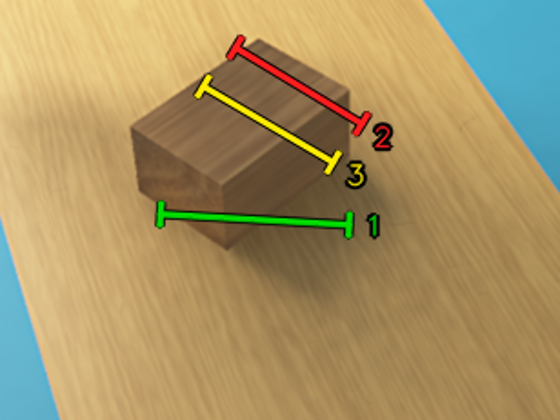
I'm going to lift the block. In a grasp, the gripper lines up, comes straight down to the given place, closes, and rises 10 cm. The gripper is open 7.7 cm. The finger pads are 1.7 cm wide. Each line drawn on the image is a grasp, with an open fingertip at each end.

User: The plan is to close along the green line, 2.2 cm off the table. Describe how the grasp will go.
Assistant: It slips out as the fingers close.
